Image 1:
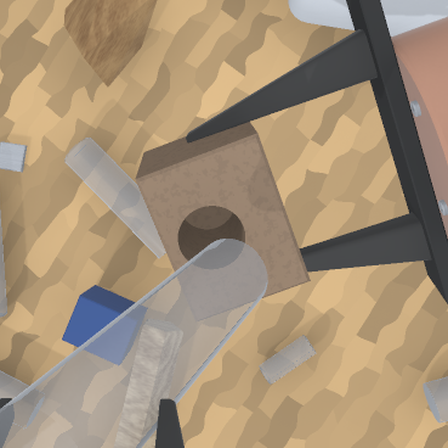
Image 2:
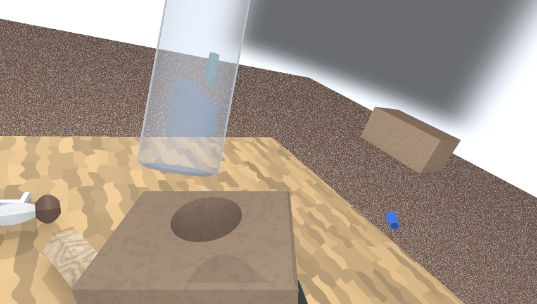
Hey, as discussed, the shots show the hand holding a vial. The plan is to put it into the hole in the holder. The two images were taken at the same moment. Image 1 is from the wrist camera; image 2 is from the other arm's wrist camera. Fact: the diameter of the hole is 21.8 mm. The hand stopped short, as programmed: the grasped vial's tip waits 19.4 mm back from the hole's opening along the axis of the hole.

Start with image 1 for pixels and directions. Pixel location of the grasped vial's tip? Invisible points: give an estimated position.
[234, 272]

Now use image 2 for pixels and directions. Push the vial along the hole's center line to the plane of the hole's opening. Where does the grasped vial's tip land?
[188, 225]

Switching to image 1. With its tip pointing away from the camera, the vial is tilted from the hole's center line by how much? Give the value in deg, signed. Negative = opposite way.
6

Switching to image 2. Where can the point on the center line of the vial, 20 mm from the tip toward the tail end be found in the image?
[192, 96]

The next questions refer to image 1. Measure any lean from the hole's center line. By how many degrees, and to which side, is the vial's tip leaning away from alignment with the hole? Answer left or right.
27 degrees, right

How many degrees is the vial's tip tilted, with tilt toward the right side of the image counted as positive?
27°

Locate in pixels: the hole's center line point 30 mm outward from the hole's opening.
[217, 280]

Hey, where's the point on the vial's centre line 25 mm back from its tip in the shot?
[195, 310]

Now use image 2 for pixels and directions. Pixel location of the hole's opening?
[207, 217]

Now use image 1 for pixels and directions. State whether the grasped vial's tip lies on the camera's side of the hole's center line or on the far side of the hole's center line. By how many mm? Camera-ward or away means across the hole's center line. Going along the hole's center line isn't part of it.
3.8 mm to the far side

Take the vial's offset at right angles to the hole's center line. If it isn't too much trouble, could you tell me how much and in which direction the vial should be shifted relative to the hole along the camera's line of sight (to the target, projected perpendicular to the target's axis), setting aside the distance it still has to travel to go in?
3.8 mm toward the camera

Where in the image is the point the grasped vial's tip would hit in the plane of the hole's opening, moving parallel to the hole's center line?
[228, 246]

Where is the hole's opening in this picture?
[211, 238]

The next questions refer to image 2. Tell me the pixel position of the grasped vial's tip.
[178, 169]

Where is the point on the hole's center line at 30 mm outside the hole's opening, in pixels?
[195, 127]
